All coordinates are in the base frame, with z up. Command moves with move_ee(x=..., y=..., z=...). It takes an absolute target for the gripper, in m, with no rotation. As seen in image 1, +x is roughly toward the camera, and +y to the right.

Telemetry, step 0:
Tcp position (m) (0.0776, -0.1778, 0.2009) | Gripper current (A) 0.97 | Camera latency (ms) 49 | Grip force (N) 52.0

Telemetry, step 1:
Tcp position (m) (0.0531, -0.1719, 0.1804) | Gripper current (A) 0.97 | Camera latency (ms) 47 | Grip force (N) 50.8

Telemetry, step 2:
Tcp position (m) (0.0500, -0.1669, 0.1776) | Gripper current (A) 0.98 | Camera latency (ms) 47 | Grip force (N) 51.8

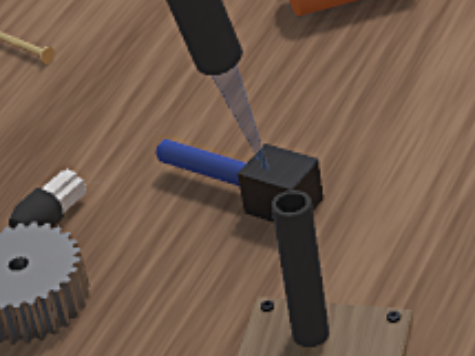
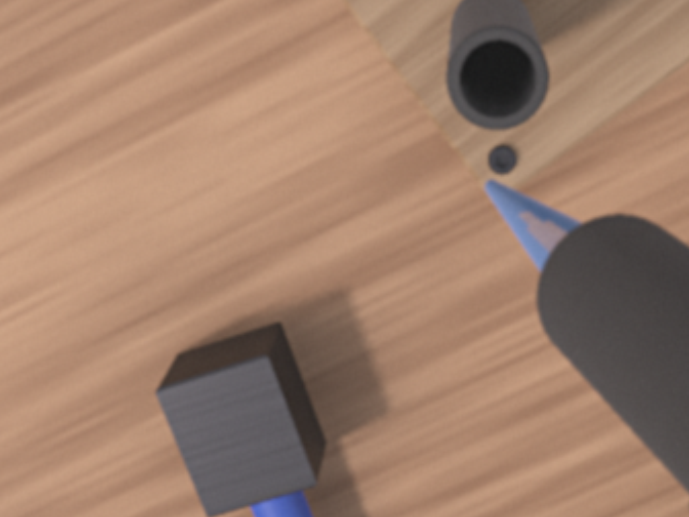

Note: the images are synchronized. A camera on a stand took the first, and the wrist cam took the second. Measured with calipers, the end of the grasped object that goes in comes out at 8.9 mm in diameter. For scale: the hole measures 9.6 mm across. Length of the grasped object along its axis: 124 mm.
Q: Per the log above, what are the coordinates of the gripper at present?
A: (0.0500, -0.1669, 0.1776)
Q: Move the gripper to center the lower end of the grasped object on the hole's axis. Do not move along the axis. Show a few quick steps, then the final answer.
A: Now at (0.0500, -0.1669, 0.1776)
Move by (0.0097, 0.0071, 0.0000)
x: 0.0500 + 0.0097 = 0.0597
y: -0.1669 + 0.0071 = -0.1598
z: 0.1776 + 0.0000 = 0.1776
So: move_ee(x=0.0597, y=-0.1598, z=0.1776)
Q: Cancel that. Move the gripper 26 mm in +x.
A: move_ee(x=0.0760, y=-0.1669, z=0.1776)
